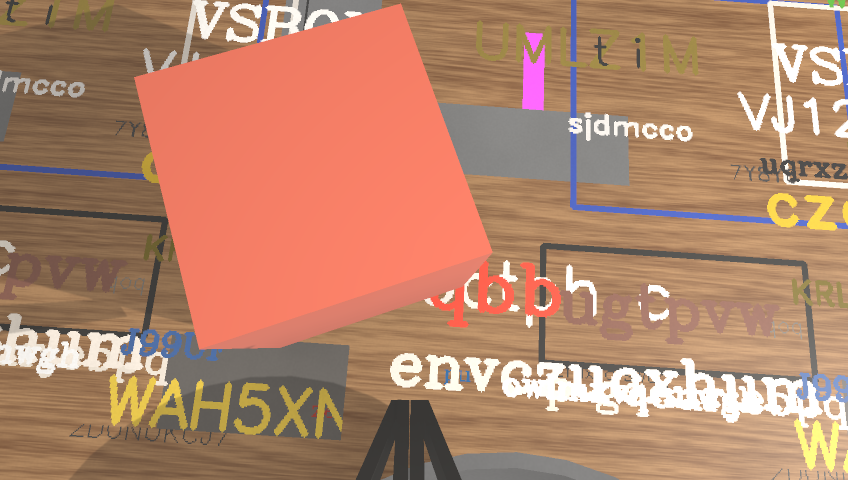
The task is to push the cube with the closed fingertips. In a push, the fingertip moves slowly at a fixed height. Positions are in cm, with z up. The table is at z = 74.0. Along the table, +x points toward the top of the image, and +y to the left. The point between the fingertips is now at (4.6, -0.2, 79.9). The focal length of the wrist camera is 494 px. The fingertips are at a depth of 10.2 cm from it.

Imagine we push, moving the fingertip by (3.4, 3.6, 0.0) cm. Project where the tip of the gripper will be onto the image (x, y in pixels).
(248, 244)

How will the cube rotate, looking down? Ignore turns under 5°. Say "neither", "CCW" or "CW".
CW
